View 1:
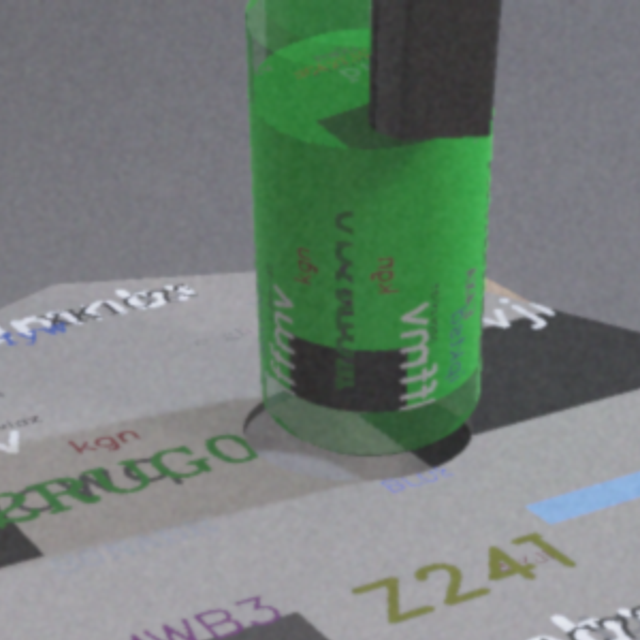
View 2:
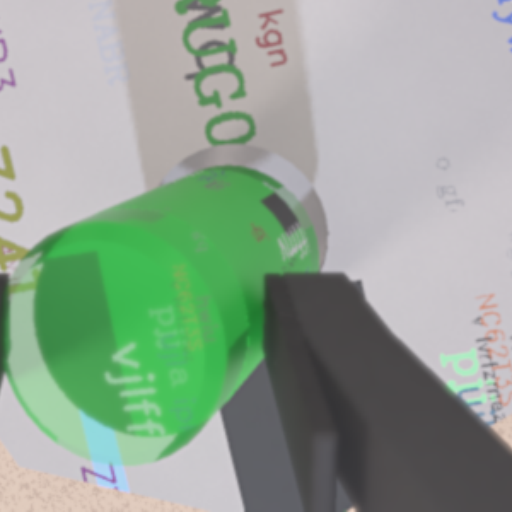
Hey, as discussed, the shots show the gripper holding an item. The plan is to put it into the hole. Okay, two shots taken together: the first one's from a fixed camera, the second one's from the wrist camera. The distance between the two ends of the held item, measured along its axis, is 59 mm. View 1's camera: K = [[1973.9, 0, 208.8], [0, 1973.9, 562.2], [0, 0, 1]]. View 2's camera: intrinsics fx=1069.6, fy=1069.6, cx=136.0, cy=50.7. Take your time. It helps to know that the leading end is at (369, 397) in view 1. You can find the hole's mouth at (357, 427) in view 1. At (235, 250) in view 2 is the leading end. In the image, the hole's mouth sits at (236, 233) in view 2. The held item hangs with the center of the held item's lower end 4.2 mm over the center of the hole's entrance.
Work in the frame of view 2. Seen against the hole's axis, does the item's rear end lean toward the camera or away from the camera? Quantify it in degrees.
toward, 1.3°

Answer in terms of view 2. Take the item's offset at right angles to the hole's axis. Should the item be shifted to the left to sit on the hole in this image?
Yes

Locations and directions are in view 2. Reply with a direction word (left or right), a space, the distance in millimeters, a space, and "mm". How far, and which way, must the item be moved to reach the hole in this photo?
left 0.6 mm

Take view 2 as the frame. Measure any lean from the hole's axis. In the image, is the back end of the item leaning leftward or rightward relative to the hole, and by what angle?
Leftward, 11.7°

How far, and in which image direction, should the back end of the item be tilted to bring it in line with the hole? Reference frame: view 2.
11.7° to the right

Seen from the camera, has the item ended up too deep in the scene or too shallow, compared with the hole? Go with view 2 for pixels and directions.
Too deep

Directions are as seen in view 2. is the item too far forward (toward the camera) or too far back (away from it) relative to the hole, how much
too far back, 1.7 mm

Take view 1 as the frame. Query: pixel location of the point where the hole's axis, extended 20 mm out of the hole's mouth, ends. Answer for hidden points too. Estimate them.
(359, 292)

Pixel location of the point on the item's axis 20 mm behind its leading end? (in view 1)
(370, 275)

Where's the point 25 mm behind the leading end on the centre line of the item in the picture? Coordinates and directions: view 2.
(189, 283)

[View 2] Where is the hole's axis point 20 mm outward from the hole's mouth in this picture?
(225, 267)

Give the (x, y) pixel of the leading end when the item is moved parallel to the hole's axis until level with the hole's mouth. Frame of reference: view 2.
(236, 243)

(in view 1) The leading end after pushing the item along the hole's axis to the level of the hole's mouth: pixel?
(369, 425)
